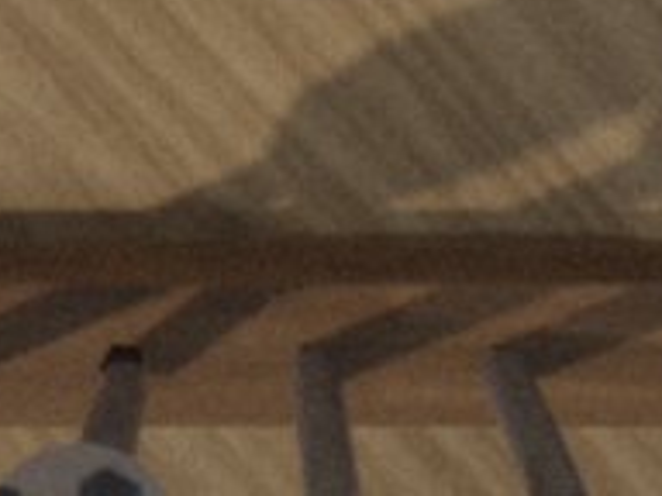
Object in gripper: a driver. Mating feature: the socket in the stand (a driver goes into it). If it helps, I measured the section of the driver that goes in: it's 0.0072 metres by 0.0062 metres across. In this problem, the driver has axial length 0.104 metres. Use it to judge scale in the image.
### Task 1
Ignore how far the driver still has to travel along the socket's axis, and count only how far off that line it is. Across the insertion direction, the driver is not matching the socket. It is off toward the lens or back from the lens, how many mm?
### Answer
Back from the lens, 0.8 mm.
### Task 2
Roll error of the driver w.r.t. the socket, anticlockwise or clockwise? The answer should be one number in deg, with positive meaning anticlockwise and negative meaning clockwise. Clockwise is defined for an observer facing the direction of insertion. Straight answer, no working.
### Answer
0
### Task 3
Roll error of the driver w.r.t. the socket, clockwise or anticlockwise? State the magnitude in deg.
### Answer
0°
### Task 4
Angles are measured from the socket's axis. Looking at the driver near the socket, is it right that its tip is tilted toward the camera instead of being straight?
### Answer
No
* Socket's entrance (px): [123, 367]
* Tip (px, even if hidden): [122, 387]
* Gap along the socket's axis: 0.0026 m
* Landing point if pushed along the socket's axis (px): [124, 372]
